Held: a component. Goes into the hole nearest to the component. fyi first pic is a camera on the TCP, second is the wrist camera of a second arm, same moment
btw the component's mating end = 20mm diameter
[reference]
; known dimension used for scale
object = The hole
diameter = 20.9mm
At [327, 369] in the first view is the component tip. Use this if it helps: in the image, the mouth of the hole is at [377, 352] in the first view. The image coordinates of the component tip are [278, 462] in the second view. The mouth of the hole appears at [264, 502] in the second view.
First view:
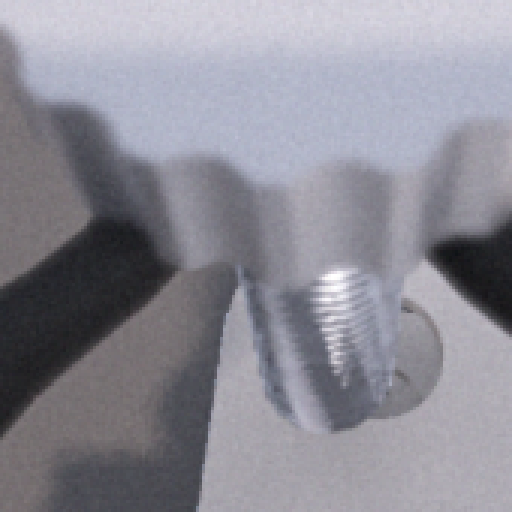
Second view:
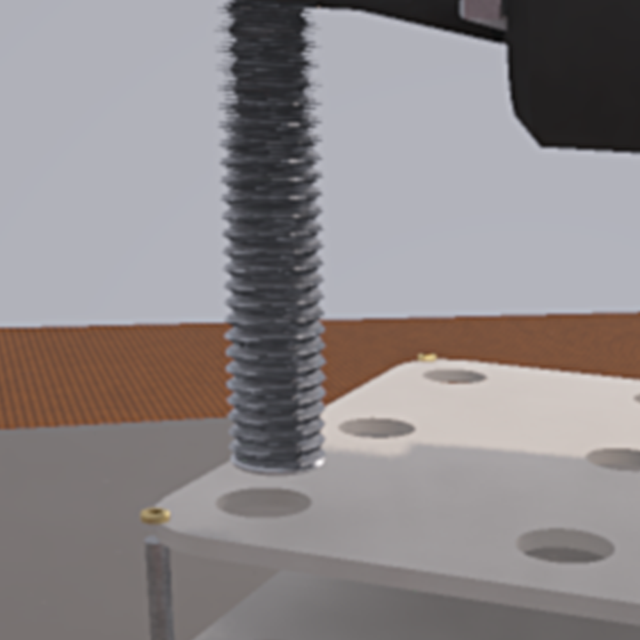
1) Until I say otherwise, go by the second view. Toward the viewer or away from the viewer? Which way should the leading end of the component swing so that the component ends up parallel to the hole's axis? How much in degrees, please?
toward, 1°
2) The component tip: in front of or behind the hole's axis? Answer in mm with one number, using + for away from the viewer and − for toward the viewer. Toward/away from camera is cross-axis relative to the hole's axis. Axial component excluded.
-9.6
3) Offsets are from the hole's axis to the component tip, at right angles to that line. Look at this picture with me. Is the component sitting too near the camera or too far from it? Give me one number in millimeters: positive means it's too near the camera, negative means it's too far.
+9.6 mm
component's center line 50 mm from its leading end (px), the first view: [319, 240]
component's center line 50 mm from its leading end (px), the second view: [272, 216]
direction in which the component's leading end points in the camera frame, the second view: [-0.05, 0.92, 0.39]
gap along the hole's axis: 12.1 mm
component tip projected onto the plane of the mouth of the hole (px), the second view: [279, 516]
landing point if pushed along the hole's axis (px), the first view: [327, 392]
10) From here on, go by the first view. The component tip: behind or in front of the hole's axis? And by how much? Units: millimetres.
in front, 6.9 mm
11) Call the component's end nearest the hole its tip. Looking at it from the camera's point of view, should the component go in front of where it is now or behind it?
behind
